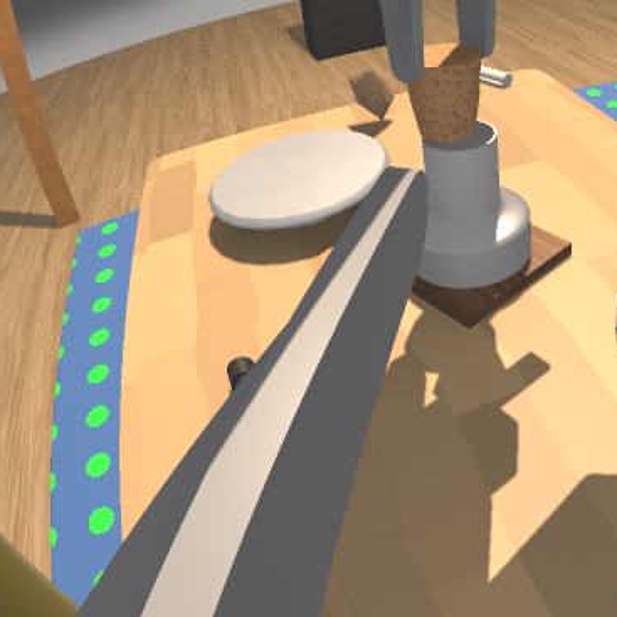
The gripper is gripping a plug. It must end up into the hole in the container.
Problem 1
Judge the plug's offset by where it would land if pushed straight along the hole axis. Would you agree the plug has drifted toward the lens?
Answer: Yes

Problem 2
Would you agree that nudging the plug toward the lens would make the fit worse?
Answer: Yes

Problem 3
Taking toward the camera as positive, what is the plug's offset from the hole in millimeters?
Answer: 3 mm

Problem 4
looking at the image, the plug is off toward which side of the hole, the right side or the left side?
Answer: the left side

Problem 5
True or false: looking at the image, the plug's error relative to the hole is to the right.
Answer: False

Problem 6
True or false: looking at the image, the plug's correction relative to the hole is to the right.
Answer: True
